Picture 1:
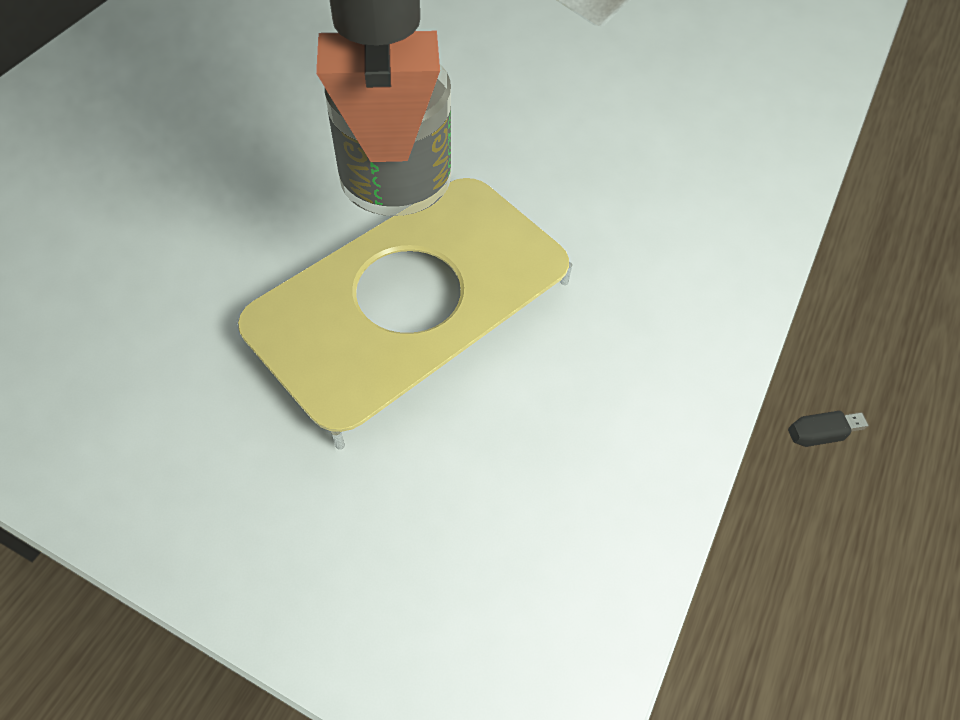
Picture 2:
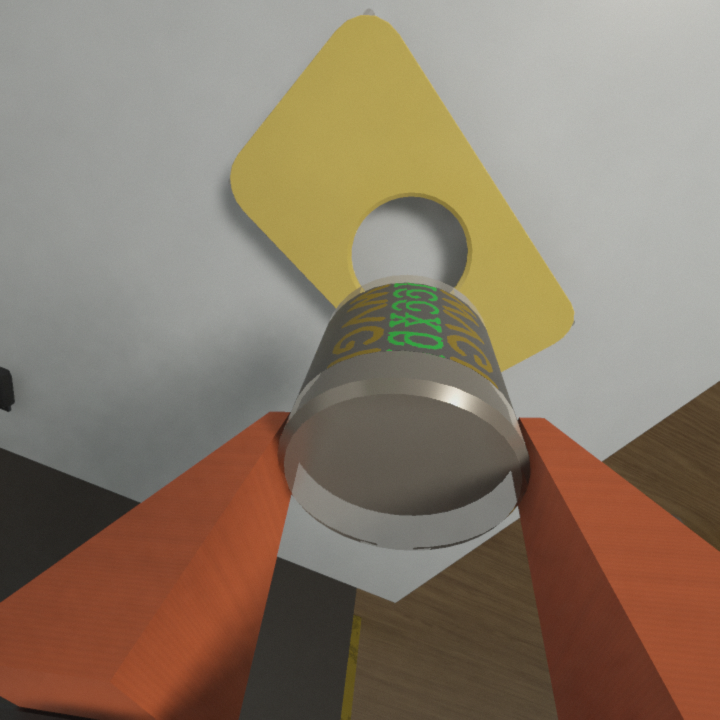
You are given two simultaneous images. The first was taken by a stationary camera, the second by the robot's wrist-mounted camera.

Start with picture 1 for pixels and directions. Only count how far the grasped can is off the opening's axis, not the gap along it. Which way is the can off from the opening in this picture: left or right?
left
